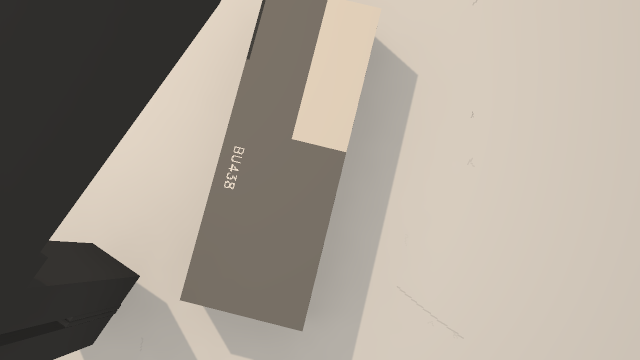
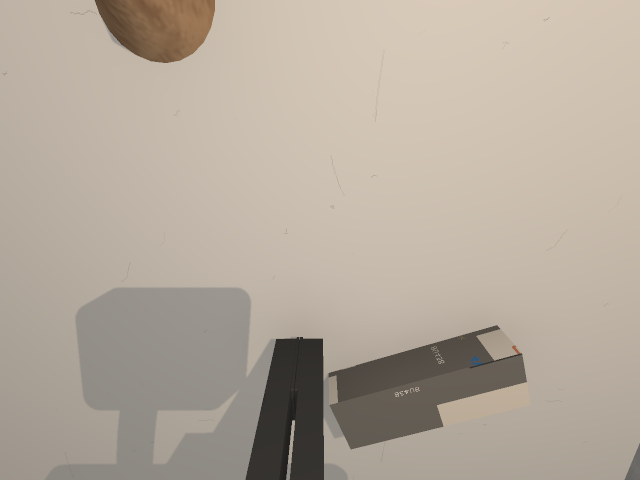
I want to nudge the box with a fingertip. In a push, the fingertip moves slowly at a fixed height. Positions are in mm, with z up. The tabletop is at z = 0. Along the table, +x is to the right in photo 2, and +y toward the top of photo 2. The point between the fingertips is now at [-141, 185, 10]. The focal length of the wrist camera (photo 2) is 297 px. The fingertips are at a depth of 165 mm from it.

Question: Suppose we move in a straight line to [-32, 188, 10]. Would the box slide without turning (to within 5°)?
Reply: No
